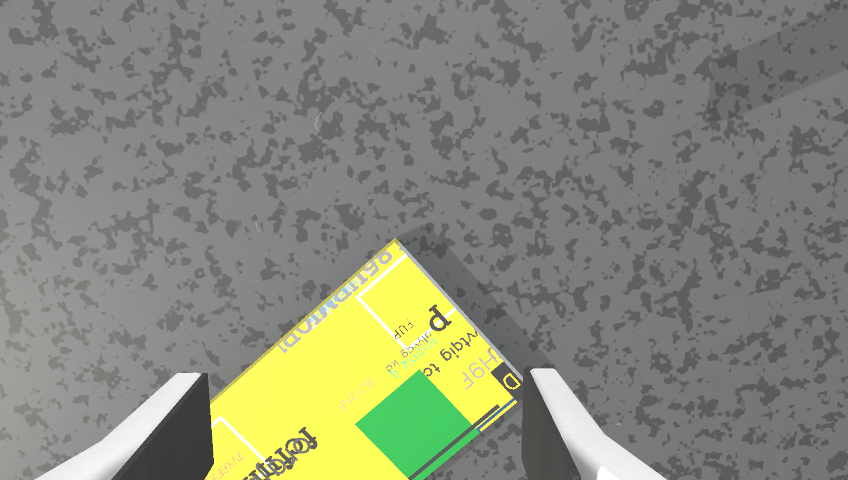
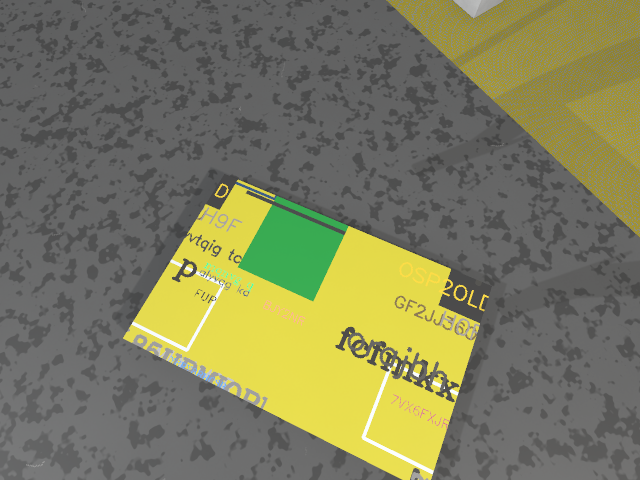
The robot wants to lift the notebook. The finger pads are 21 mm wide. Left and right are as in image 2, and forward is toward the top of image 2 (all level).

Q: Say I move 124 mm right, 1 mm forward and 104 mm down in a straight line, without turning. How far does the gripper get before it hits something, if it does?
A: All the way
